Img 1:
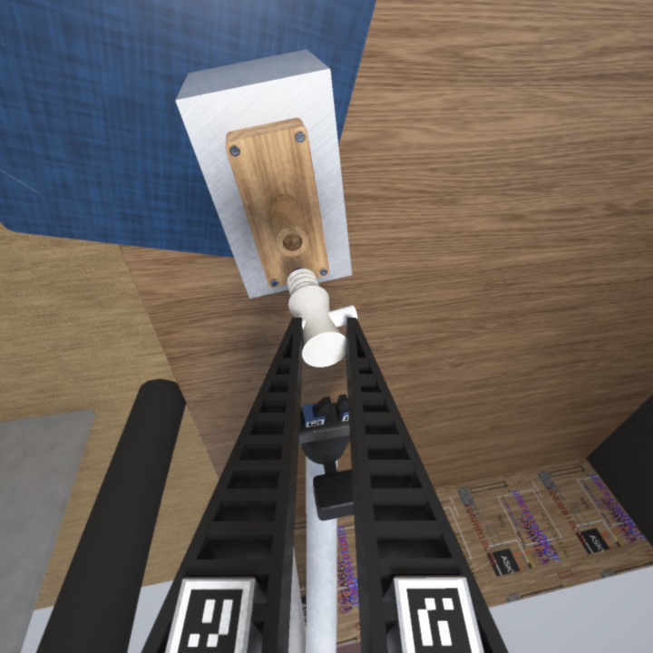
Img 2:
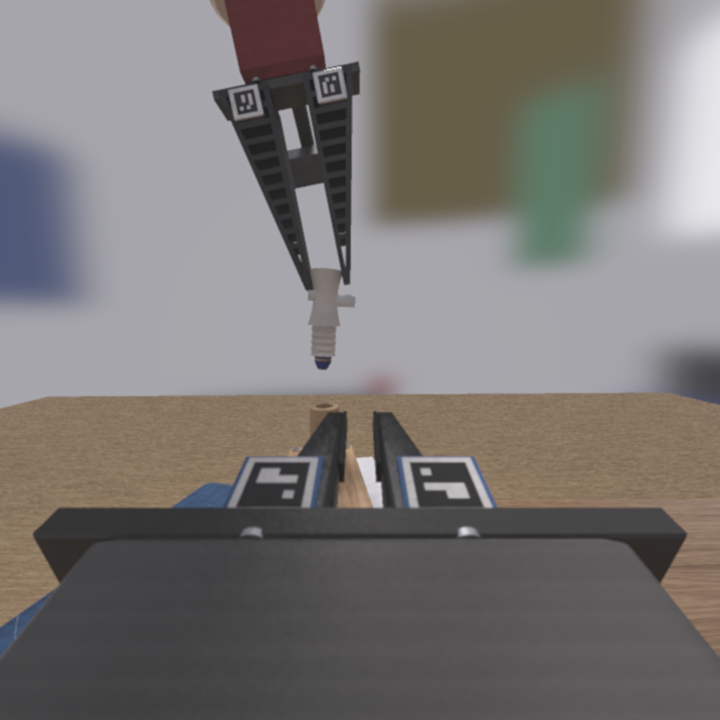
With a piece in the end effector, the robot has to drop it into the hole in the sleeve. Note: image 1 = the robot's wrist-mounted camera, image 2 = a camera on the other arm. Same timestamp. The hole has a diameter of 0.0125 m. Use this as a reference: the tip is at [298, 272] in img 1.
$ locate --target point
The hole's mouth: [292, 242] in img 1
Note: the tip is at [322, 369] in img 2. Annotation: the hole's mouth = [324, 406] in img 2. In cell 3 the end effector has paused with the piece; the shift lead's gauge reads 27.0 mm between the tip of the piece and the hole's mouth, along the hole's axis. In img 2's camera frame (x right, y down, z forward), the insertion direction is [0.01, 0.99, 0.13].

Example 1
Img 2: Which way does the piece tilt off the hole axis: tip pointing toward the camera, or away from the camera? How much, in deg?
Toward, 1°
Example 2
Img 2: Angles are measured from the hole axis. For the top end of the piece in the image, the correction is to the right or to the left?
left
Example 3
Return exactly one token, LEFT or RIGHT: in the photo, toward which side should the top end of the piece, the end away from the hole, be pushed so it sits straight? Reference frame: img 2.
LEFT
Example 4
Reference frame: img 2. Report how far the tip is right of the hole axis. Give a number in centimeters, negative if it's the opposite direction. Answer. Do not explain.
-0.1
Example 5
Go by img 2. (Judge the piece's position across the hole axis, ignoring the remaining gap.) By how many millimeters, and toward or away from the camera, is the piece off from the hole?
4 mm toward the camera.
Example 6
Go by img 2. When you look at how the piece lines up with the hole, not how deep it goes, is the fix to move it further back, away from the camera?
Yes
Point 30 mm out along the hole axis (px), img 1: [299, 269]
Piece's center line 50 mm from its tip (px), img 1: [317, 328]
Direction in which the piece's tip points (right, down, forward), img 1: [-0.25, -0.65, 0.72]
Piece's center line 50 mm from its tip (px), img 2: [325, 294]
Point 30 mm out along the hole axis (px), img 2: [323, 363]
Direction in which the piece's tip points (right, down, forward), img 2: [-0.05, 0.99, 0.10]
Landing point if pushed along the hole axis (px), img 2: [323, 407]
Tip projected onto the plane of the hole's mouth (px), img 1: [292, 248]
